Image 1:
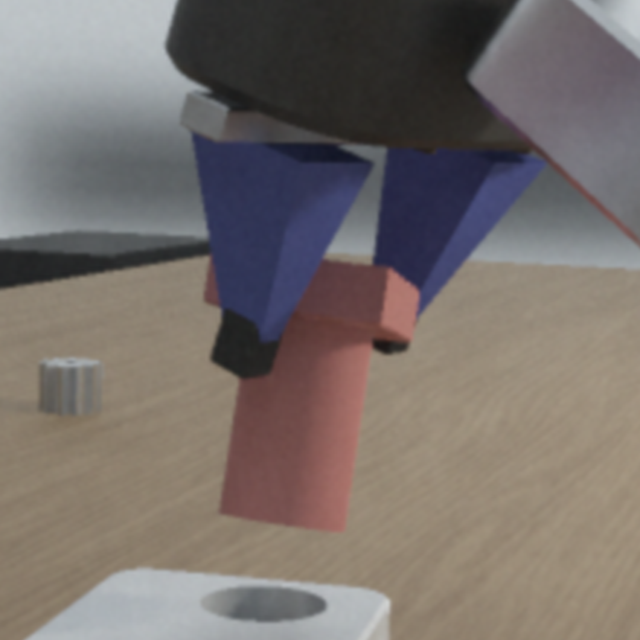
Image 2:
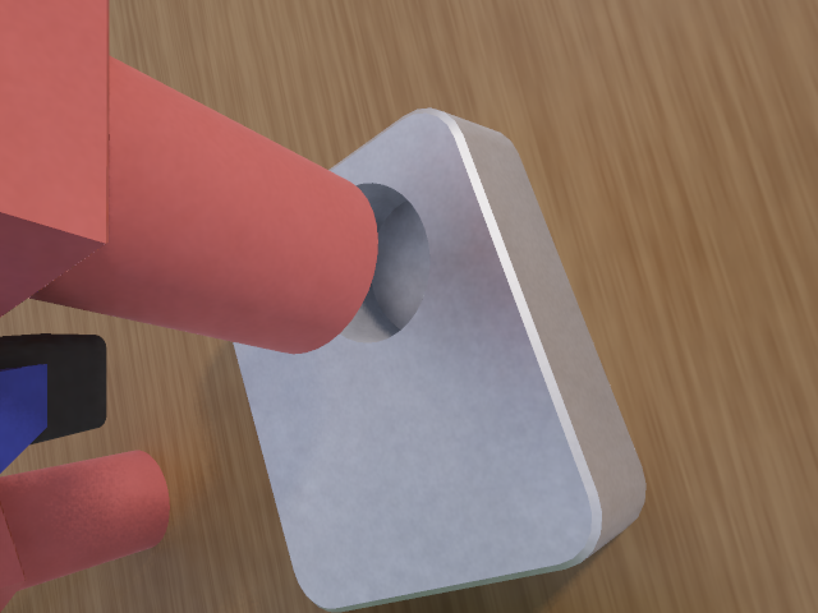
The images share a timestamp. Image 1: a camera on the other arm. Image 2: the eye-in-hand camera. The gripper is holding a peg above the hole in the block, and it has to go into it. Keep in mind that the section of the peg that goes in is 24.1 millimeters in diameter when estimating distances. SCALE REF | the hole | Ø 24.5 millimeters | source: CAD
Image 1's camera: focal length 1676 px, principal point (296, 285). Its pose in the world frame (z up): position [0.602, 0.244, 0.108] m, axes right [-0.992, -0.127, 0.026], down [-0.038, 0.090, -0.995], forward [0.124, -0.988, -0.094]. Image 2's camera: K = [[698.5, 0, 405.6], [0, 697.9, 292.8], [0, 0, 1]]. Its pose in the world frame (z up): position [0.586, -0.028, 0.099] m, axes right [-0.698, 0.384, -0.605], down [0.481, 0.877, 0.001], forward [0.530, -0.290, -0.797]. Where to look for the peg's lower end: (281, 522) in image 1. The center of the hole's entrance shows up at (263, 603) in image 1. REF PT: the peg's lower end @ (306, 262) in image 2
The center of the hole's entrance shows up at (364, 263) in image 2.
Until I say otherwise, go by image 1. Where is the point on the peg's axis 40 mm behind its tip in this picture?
(312, 312)

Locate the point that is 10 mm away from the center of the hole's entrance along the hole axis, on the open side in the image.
(265, 551)

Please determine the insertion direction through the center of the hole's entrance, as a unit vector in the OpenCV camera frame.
[-0.03, 1.00, 0.09]

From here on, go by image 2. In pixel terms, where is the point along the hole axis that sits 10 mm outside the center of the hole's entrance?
(318, 260)

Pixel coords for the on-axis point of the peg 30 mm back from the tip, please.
(88, 184)

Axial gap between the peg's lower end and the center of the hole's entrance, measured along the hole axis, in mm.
16.5 mm

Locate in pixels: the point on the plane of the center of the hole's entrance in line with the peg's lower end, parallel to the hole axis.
(385, 266)

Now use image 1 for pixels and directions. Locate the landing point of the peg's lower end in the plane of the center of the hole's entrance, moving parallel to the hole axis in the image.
(279, 608)

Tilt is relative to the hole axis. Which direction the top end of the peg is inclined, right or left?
It is inclined to the right.

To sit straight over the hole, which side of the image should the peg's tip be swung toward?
Right

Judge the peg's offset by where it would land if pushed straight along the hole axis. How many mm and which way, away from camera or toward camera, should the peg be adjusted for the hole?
3.0 mm away from the camera.

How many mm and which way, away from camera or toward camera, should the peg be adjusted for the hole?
3.0 mm away from the camera.

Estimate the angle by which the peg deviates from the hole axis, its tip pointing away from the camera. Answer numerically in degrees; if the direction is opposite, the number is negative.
-11

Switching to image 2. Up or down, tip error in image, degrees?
Down 13°

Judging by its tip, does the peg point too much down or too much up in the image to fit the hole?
down
